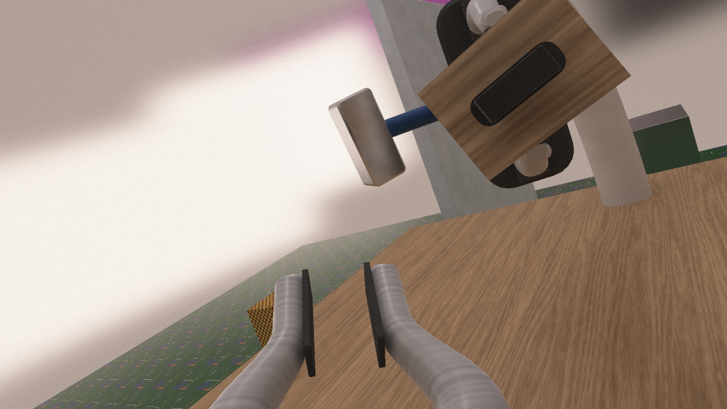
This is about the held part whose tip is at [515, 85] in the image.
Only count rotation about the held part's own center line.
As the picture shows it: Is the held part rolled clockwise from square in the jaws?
no
